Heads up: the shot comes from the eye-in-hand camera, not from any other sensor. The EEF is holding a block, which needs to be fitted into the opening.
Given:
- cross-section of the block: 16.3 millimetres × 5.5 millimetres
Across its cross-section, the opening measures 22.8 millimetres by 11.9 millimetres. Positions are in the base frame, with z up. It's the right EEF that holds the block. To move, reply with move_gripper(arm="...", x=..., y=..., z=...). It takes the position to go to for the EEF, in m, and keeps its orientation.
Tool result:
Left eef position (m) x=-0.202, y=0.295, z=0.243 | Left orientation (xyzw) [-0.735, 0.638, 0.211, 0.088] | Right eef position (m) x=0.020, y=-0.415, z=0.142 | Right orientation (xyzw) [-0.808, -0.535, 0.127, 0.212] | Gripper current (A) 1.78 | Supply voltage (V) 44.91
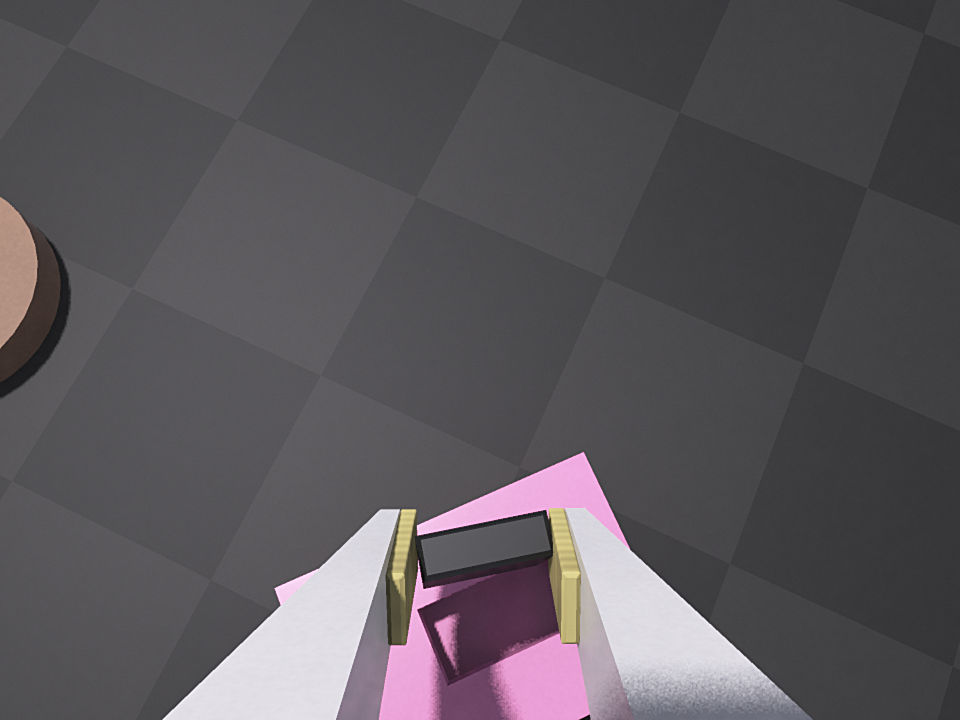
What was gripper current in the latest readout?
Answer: 1.78 A
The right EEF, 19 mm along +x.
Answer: move_gripper(arm="right", x=0.039, y=-0.415, z=0.142)
